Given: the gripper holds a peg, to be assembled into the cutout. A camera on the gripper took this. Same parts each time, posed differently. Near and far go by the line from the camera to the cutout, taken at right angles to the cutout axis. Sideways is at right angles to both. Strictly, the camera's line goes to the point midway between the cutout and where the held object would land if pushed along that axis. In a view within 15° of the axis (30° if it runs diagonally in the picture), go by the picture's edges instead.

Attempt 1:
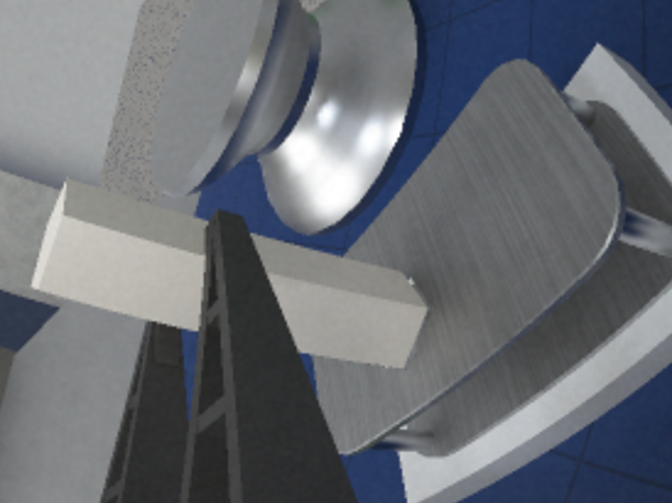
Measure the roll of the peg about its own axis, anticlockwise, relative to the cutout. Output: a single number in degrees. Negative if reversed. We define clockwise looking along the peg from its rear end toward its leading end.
0
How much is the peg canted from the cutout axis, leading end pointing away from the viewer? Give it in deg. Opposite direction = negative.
0
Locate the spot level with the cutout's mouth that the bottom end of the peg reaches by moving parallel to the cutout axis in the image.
[396, 324]
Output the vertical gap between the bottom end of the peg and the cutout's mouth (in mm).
1.0 mm

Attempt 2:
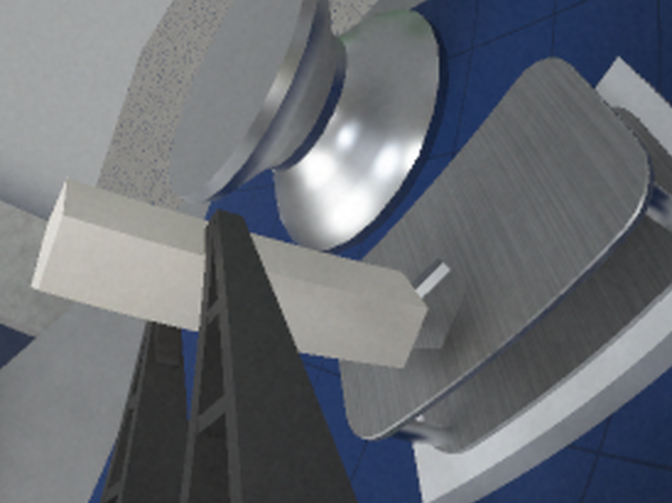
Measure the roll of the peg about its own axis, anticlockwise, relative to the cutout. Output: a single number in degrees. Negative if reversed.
-3
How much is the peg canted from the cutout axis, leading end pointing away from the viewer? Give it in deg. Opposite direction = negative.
0
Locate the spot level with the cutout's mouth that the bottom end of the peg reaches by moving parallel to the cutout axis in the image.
[418, 331]
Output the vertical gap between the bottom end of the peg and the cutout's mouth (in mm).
7.2 mm

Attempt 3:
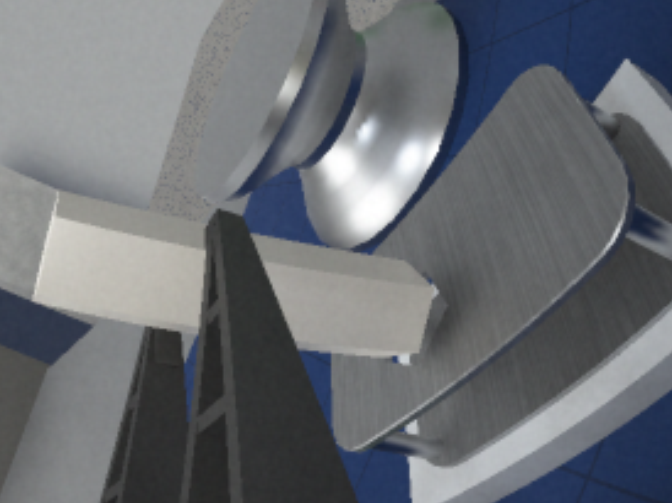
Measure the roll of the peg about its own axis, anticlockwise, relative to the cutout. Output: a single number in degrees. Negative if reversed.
8
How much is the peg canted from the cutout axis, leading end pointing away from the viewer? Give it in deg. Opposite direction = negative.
2
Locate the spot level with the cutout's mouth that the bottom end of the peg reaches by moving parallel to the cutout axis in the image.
[419, 317]
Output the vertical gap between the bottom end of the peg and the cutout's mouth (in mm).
4.3 mm

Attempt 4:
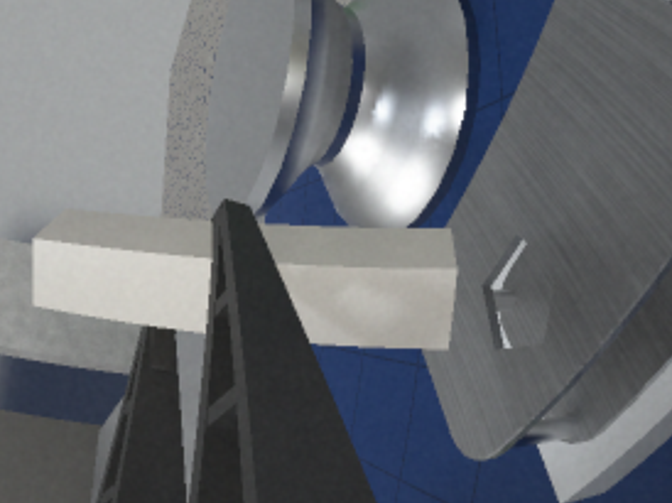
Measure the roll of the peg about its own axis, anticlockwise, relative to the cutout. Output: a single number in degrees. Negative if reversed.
-6
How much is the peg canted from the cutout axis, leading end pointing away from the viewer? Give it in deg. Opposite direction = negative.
-28
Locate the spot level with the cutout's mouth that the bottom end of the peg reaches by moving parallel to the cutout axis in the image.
[518, 295]
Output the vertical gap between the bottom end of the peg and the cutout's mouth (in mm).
15.0 mm

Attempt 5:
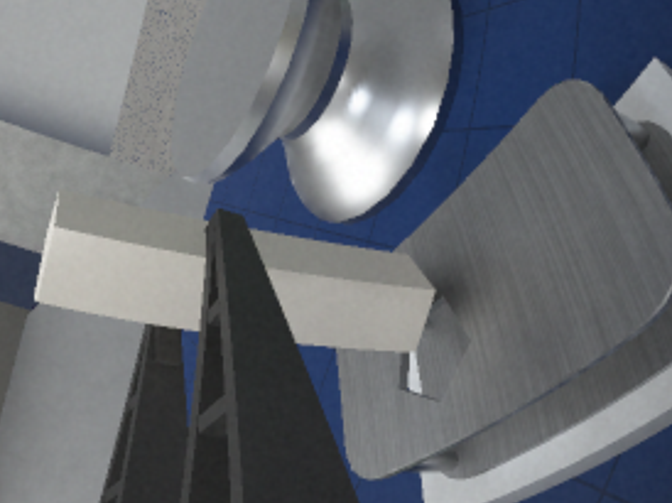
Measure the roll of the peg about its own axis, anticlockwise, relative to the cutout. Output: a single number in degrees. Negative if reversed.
5
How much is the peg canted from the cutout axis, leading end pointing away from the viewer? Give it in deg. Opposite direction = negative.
-3
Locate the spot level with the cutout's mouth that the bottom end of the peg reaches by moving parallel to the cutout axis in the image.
[418, 310]
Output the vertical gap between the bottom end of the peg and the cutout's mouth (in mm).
4.2 mm

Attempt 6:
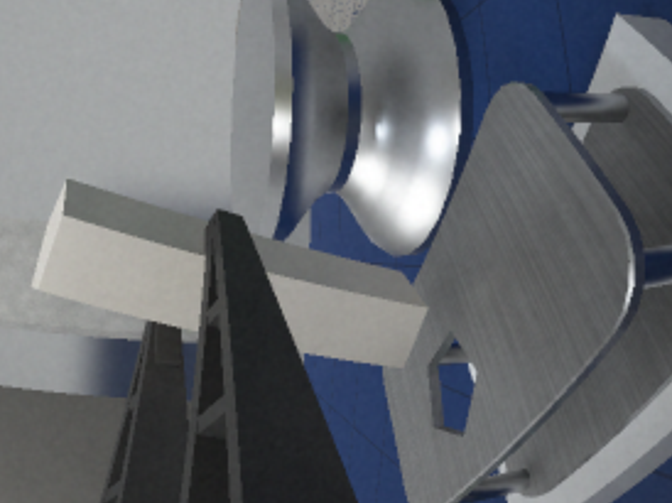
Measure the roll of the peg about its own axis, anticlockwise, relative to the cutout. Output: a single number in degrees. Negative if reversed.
-2
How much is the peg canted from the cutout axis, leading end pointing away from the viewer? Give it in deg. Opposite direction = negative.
17
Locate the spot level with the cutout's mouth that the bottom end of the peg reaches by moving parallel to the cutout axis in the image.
[427, 321]
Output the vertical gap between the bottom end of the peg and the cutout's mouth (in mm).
7.5 mm

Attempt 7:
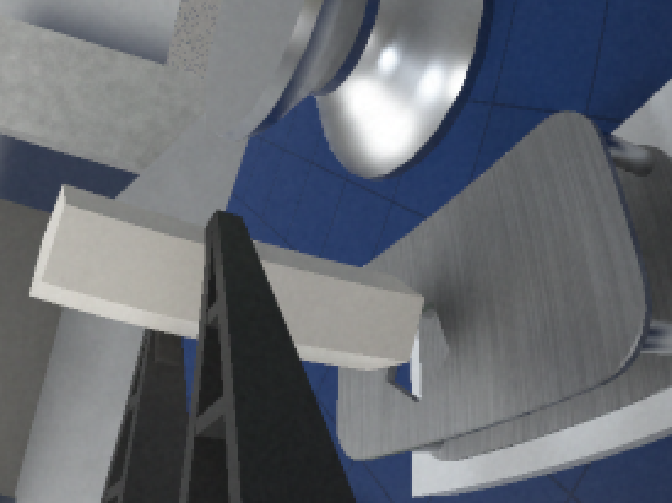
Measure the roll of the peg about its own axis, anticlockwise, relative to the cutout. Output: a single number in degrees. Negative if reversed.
28
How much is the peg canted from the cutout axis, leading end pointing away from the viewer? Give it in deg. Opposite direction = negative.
3
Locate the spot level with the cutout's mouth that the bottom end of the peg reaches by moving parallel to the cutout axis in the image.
[415, 328]
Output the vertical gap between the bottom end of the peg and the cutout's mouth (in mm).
6.2 mm
